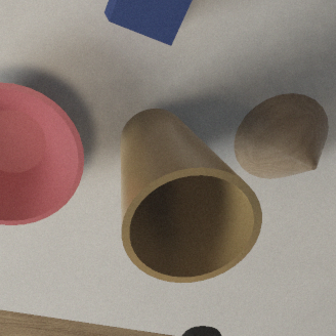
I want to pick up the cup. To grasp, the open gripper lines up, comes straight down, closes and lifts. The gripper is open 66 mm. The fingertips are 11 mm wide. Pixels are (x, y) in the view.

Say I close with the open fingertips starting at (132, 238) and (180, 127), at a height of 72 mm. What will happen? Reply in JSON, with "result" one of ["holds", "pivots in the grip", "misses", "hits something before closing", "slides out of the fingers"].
{"result": "holds"}
